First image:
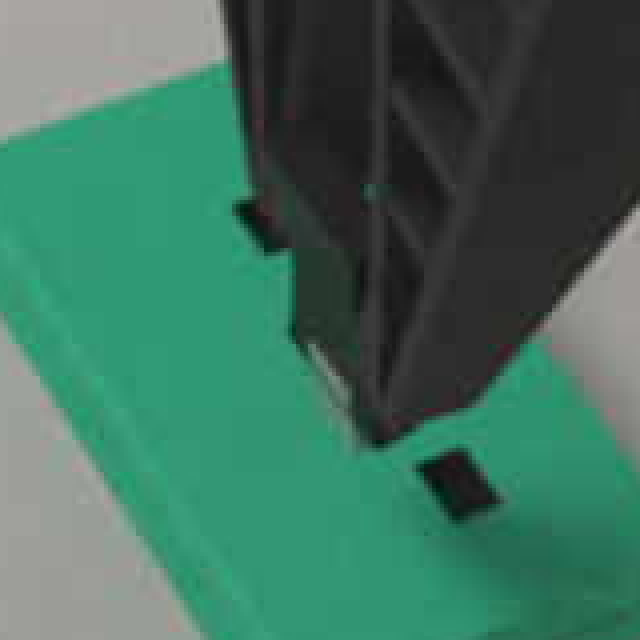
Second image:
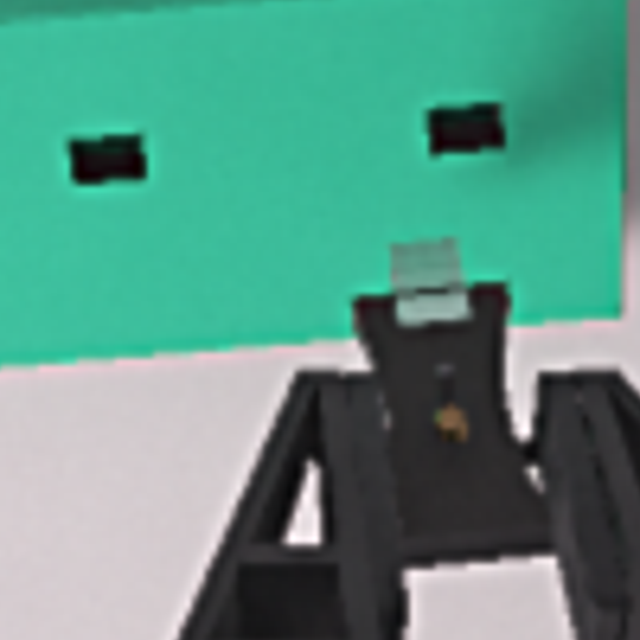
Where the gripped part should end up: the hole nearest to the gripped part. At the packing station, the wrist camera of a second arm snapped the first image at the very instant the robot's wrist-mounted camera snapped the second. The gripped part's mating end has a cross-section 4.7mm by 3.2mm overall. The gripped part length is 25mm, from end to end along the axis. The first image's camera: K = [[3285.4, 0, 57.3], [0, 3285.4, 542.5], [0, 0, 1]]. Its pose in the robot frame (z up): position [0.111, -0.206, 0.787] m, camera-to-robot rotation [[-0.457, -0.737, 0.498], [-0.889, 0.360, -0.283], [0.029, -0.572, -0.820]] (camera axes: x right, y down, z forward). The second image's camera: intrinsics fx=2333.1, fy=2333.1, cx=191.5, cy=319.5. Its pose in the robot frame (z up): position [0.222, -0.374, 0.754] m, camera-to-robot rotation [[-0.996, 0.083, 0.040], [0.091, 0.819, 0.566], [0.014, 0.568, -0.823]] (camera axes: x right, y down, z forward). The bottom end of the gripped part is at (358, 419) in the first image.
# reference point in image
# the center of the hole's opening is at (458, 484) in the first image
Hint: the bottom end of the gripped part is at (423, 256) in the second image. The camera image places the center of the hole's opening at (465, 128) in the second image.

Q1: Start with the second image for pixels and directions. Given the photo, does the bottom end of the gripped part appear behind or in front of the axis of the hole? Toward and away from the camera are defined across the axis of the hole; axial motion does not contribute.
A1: behind
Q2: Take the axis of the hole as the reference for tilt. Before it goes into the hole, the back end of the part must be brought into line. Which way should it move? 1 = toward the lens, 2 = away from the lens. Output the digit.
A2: 1
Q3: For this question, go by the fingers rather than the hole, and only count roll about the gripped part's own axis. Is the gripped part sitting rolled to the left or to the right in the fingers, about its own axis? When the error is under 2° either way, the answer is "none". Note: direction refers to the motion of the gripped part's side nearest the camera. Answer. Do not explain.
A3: left
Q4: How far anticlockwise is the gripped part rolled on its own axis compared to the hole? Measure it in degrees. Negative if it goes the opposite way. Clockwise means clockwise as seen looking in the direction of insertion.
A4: 2
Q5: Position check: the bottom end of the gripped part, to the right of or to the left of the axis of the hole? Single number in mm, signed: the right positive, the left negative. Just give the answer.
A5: -4.5
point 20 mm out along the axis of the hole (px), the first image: (500, 290)
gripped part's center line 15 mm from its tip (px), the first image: (341, 289)
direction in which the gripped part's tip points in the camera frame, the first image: [0.15, 0.49, 0.86]
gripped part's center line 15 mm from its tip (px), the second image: (448, 419)
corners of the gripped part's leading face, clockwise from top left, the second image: (388, 243), (456, 235), (458, 269), (390, 276)
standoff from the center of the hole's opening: 6.2 mm
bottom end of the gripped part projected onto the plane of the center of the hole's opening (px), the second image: (415, 208)
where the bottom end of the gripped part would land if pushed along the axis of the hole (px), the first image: (348, 476)
